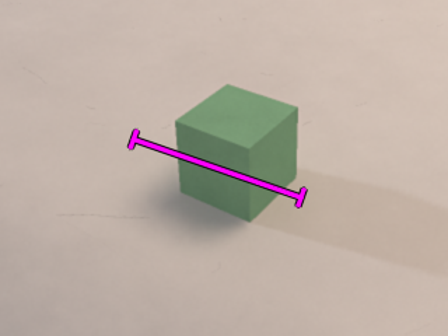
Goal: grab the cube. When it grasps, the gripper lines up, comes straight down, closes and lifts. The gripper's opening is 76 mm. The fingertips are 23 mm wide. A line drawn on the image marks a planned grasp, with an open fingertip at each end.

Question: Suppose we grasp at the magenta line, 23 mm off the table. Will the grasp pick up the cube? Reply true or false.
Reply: true
